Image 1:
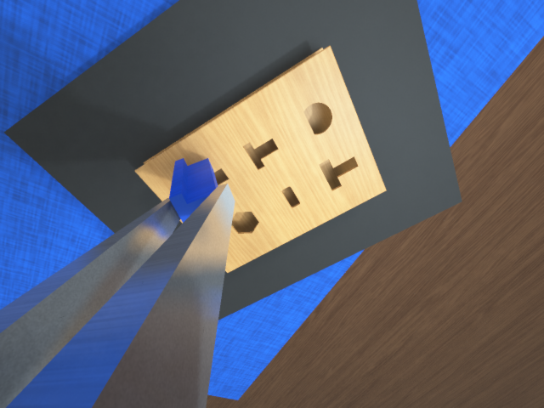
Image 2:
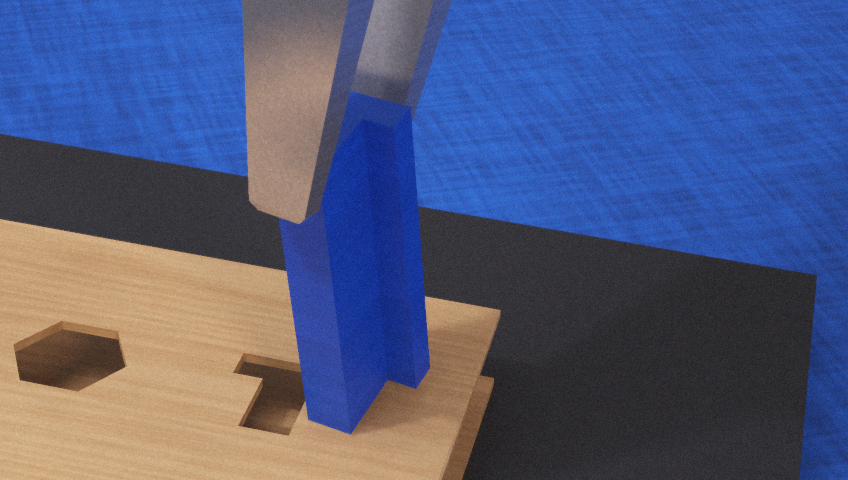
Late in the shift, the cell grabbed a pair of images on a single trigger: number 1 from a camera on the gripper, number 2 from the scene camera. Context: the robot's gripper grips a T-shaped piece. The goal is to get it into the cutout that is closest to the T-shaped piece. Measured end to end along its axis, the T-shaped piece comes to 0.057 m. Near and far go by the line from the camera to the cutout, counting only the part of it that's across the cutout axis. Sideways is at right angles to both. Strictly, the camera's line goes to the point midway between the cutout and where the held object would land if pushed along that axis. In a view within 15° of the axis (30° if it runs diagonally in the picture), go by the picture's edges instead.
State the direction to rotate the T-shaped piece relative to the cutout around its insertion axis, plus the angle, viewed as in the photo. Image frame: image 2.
counterclockwise, 13°

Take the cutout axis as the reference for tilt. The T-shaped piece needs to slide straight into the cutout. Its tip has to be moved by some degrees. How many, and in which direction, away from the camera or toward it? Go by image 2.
9 degrees, toward the camera.

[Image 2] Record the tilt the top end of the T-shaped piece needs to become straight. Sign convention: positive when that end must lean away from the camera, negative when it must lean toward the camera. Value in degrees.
9°

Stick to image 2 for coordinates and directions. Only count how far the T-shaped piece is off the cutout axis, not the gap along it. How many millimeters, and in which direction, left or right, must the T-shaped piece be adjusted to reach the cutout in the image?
12.7 mm, left

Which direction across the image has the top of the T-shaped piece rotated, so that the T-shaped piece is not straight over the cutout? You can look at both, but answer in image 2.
Left

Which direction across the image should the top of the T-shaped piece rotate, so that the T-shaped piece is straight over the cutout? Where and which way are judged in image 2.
Right

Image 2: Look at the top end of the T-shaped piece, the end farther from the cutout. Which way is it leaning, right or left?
Left
